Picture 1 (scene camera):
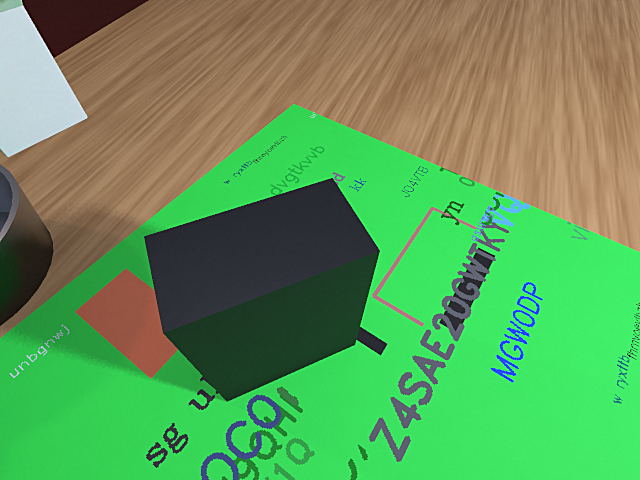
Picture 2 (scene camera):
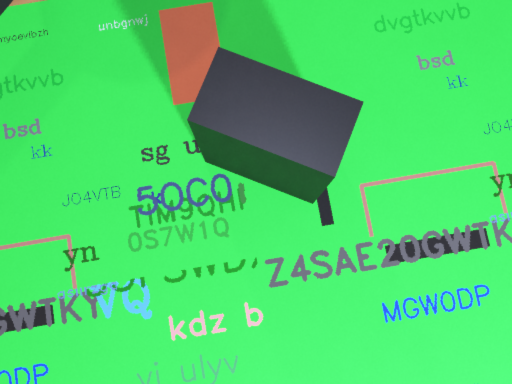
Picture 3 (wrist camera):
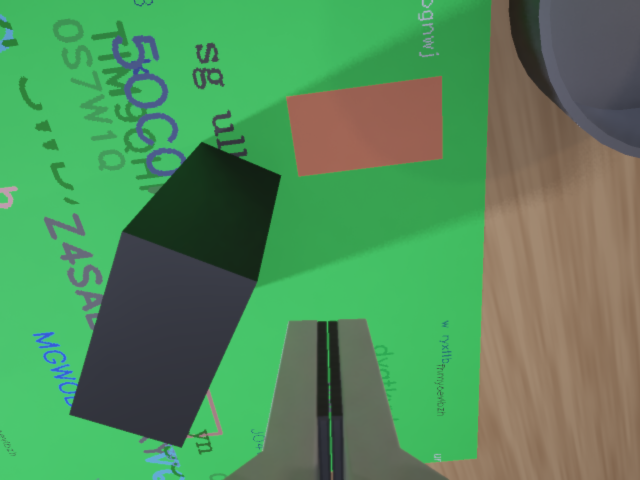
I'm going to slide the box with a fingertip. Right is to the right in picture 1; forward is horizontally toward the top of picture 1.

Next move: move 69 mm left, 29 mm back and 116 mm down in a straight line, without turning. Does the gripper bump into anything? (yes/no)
no
